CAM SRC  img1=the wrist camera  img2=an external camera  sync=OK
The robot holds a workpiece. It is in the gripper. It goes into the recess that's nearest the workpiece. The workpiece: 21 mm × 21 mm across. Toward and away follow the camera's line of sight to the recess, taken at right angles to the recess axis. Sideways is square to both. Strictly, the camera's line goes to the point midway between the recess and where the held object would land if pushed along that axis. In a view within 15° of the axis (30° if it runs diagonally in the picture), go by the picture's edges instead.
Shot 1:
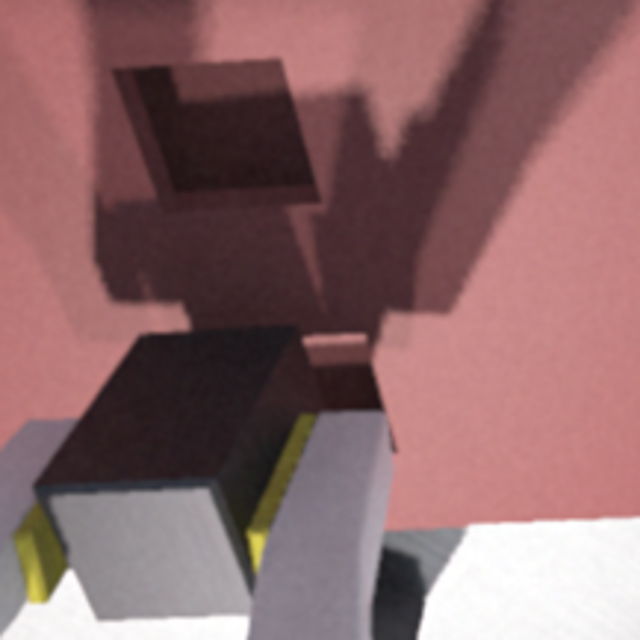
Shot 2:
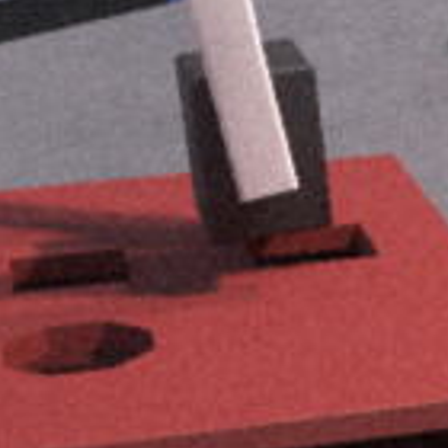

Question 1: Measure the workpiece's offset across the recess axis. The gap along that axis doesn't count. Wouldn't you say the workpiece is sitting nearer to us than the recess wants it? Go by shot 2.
Yes
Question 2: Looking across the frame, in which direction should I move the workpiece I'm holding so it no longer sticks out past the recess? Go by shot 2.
To the right.
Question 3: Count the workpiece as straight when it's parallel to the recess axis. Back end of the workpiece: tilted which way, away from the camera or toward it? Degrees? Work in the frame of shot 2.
Toward the camera, 3°
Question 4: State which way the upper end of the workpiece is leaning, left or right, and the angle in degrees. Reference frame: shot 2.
Left, 3 degrees
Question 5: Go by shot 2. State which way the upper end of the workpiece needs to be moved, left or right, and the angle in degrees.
Right, 3 degrees
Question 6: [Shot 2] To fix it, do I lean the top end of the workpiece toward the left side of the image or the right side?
Right side
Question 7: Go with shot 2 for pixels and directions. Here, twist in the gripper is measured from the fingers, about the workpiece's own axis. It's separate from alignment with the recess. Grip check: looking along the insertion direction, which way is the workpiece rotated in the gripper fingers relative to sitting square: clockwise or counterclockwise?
Counterclockwise
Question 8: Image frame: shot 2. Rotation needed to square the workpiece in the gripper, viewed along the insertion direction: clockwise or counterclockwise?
Clockwise
